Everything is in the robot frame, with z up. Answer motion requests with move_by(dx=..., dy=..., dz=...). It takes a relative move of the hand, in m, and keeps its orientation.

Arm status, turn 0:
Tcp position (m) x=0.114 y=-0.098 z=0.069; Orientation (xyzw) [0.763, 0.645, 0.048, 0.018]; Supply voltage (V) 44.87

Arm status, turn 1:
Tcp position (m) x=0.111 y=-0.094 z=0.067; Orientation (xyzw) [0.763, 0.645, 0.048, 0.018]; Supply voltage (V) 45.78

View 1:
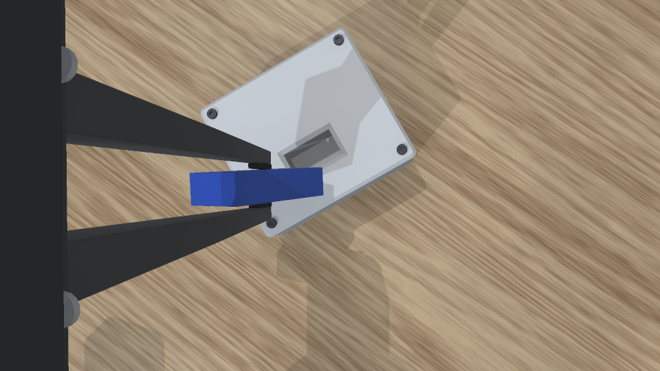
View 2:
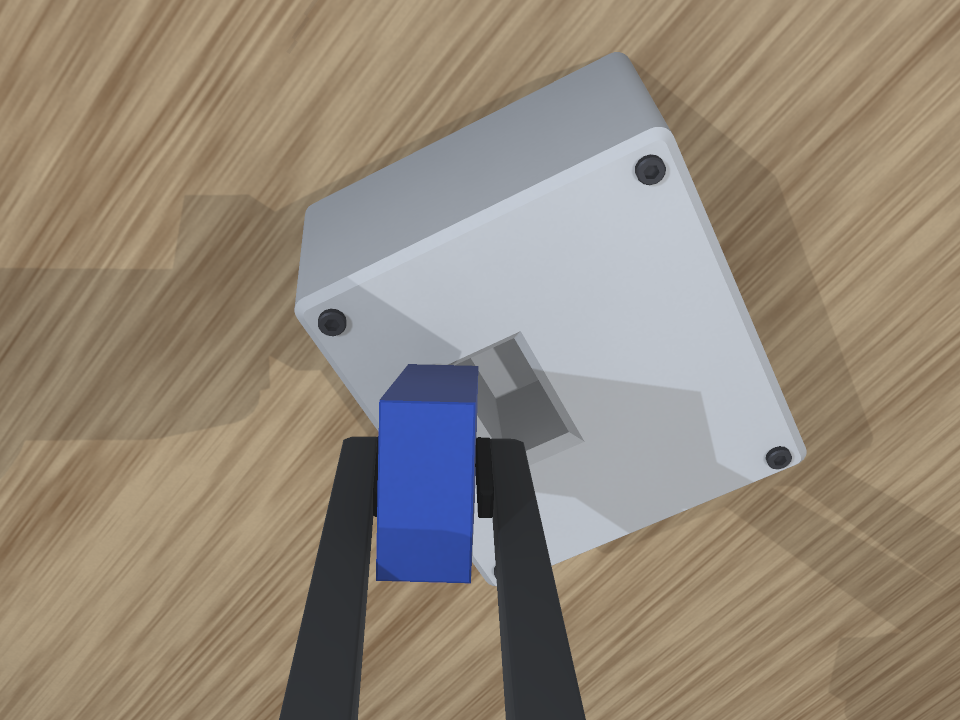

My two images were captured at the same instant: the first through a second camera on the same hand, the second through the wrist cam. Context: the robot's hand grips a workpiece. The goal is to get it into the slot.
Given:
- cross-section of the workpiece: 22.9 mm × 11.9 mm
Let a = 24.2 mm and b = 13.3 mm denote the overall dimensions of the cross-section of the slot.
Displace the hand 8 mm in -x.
move_by(dx=-0.008, dy=0.000, dz=0.000)
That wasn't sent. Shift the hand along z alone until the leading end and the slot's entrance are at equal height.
move_by(dx=0.000, dy=0.000, dz=-0.011)
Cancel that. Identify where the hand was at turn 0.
x=0.114 y=-0.098 z=0.069
